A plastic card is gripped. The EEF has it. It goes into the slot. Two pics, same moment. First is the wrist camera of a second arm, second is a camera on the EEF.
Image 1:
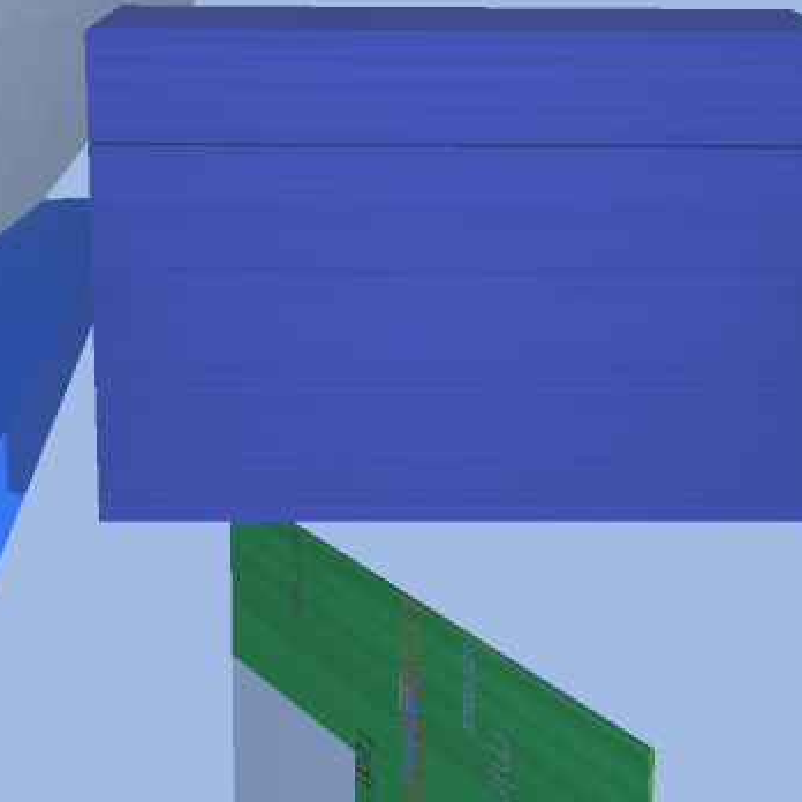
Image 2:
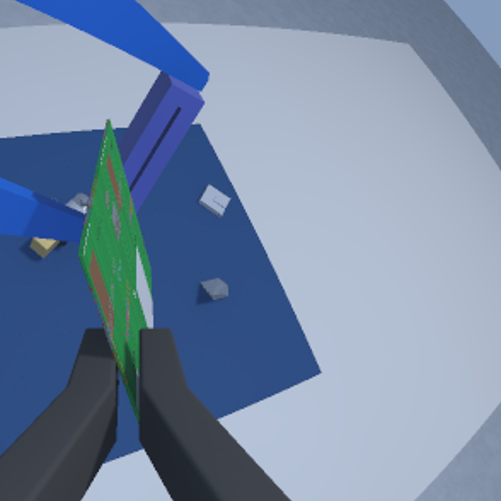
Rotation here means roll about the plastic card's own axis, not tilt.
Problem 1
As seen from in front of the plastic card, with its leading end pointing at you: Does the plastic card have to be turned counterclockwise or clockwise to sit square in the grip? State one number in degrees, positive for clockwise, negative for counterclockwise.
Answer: -14
